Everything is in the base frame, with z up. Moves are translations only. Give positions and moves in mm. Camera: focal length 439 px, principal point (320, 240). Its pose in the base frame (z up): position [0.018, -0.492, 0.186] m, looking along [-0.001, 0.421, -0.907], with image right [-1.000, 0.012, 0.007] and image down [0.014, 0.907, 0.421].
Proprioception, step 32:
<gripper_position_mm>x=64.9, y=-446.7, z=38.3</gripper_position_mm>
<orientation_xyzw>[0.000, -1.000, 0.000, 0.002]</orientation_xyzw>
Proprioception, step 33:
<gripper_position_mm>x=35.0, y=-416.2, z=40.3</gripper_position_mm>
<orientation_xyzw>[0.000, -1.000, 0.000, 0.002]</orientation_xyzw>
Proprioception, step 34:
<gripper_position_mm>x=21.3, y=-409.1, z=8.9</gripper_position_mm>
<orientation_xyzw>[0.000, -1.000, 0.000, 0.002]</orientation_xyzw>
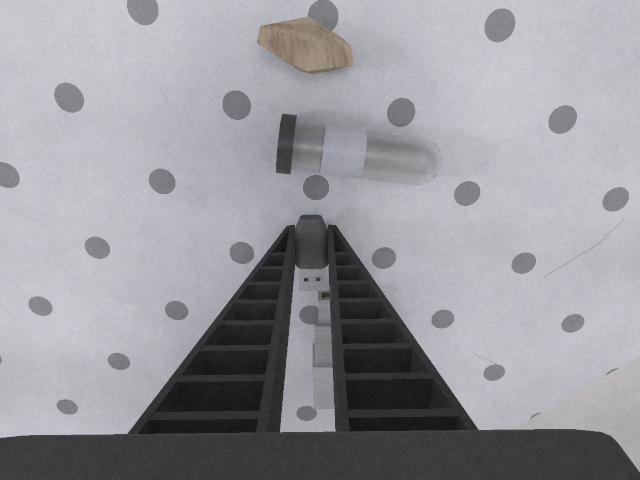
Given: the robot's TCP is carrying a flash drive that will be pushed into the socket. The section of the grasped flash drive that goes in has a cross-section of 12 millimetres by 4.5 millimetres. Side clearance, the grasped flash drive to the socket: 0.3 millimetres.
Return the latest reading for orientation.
[0.000, -1.000, 0.000, 0.002]
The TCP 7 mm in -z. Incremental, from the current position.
x=0.0, y=0.0, z=-7.0
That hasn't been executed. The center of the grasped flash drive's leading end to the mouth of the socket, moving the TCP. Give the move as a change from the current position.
x=-10.4, y=5.6, z=-2.4
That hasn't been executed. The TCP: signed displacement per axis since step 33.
x=-13.7, y=7.1, z=-31.4
